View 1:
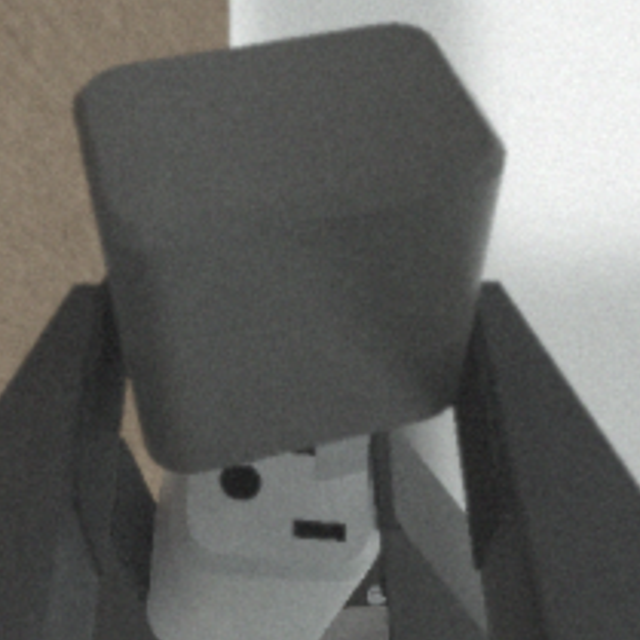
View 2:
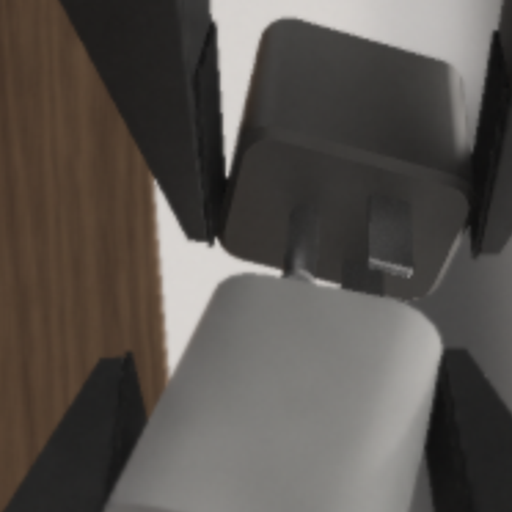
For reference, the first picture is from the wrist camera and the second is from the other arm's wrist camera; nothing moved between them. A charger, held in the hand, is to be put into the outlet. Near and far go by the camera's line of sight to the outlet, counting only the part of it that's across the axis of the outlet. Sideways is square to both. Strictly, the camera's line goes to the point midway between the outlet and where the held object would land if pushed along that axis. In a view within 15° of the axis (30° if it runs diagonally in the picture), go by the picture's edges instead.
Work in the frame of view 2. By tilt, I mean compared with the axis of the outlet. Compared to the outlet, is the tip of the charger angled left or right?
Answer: Right.

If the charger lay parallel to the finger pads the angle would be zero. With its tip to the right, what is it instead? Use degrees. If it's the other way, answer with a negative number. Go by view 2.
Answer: 0

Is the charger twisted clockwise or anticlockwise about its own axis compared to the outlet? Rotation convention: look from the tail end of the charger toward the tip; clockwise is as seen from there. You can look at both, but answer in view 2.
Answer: Anticlockwise

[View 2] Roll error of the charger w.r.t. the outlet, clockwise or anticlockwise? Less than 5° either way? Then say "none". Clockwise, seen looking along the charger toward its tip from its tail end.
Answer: Anticlockwise

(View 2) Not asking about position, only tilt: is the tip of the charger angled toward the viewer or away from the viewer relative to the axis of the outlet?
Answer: Toward

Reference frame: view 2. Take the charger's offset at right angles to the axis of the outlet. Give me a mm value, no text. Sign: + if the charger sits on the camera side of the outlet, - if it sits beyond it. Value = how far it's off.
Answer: -1

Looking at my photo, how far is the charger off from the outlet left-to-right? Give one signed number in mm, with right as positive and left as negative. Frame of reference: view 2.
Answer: -1 mm

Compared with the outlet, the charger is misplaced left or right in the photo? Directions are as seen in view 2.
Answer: Left
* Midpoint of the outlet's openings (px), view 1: x=282, y=484
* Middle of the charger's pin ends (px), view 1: x=288, y=441
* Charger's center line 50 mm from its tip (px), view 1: x=285, y=143
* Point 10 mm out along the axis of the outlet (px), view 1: x=297, y=450
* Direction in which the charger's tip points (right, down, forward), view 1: [0.00, 0.63, 0.77]
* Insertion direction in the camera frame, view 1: [-0.21, 0.57, 0.80]
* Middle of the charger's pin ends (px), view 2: x=338, y=295
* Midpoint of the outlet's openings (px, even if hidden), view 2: x=328, y=348
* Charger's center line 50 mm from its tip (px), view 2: x=349, y=110
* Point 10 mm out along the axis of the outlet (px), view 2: x=347, y=295
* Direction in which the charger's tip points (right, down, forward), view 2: [-0.07, 0.72, -0.69]
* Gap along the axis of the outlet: 11 mm
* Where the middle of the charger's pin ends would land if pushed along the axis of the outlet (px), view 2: x=318, y=350
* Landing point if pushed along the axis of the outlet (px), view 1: x=272, y=478

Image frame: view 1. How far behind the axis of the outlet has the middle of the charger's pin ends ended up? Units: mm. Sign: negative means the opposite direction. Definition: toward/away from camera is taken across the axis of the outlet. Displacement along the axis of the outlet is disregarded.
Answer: 0

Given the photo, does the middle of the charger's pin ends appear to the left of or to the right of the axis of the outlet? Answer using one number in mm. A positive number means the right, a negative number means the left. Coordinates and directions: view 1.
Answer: -2

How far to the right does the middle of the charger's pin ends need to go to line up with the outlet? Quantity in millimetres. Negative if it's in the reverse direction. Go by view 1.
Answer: 2
